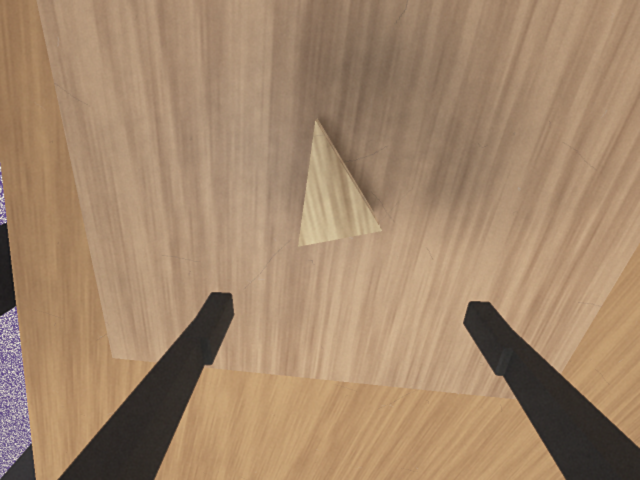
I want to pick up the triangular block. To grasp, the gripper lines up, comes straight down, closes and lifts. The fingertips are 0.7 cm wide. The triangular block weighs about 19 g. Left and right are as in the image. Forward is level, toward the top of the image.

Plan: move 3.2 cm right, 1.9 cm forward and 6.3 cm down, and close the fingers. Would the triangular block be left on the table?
Yes

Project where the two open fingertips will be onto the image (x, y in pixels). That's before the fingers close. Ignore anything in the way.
[328, 200] and [484, 205]

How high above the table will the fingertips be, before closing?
1.4 cm

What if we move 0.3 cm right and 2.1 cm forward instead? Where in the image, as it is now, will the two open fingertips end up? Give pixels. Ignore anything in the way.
[235, 249] and [487, 258]
